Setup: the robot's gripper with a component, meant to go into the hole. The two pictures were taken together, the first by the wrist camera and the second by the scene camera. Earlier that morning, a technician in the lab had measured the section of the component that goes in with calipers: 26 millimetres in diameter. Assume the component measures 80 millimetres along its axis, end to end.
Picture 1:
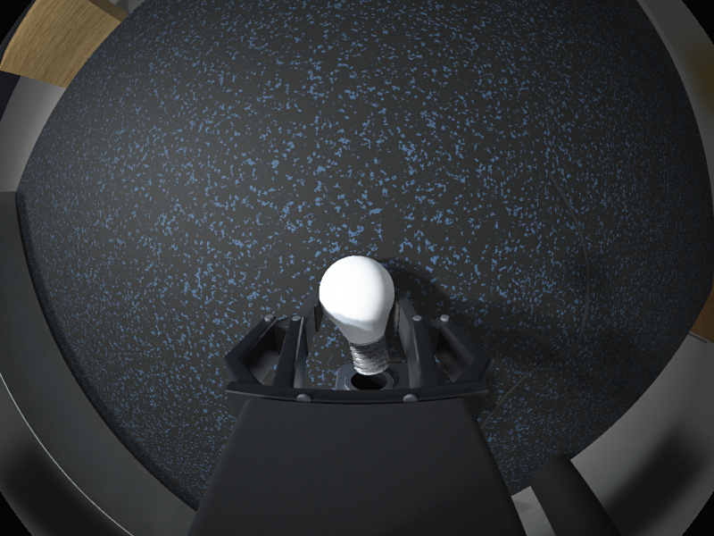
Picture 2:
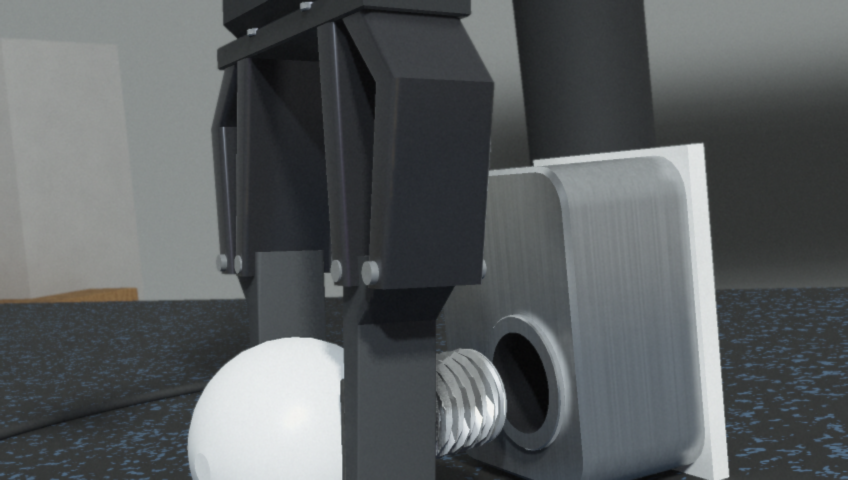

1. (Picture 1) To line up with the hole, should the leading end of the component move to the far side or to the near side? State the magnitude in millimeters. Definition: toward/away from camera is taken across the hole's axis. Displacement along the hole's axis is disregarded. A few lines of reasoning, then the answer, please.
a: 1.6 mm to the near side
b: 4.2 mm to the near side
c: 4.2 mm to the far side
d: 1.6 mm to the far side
Picture 1: leading end at [372, 365], hole at [369, 380]
Picture 2: leading end at [474, 395], hole at [519, 382]
Let g be the gap along the axis, d the offset away from picture 1's camera, and s the offset to the right in picture 1
s ≈ 2.2 mm
In picture 1 it looks 11.1 mm out along the axis: 0.81 g + 0.59 d = 11.1
In picture 2 it looks 0.9 mm across the axis (down is positive): 0.96 d - 0.28 s = 0.9
Solving: g = 12.6 mm, d = 1.6 mm
So: a
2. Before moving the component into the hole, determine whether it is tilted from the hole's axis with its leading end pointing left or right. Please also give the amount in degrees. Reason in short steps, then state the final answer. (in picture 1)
Leading end at [372, 365]
50 mm back along its center line: [358, 301]
If it were straight, that would be at [374, 300]
The difference has a component of 15.4 px left
At about 1.53 px/mm, that's 15.4 / 1.53 = 10.1 mm
Its rear end leans asin(10.1 / 50) = 12° that way, so its leading end points right
So: Right, 12°
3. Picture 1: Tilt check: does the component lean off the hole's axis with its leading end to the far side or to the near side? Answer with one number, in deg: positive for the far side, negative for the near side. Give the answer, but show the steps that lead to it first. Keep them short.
Leading end at [372, 365]
50 mm back along its center line: [358, 301]
If it were straight, that would be at [374, 300]
The difference has a component of 0.3 px to the near side
At about 0.49 px/mm, that's 0.3 / 0.49 = 0.6 mm
Its rear end leans asin(0.6 / 50) = 1° that way, so its leading end points to the far side
So: +1
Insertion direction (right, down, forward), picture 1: [0.00, 0.98, 0.20]
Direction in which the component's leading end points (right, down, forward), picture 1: [0.20, 0.96, 0.19]
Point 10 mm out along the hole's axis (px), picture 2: [487, 389]
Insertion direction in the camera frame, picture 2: [0.88, -0.11, 0.47]
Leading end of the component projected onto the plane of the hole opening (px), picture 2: [515, 387]
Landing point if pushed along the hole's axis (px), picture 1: [372, 379]
